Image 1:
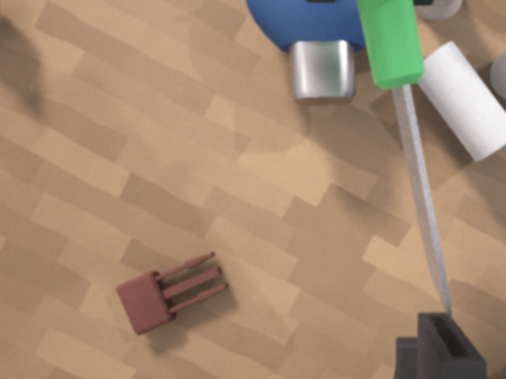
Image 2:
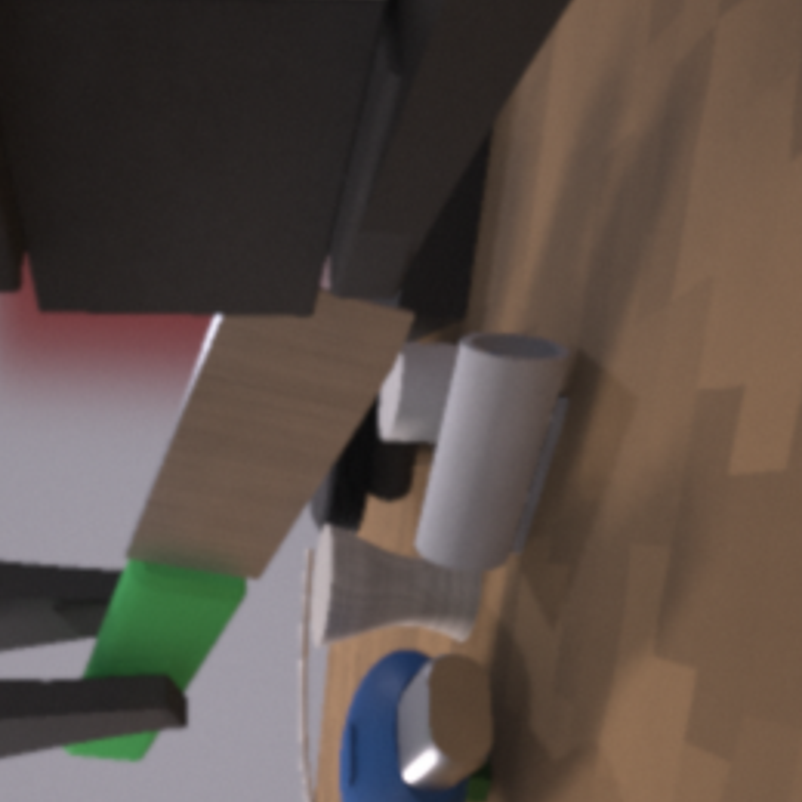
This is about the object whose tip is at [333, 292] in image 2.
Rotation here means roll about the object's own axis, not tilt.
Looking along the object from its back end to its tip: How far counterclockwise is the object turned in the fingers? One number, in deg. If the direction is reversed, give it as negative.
2

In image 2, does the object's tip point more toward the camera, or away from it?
toward
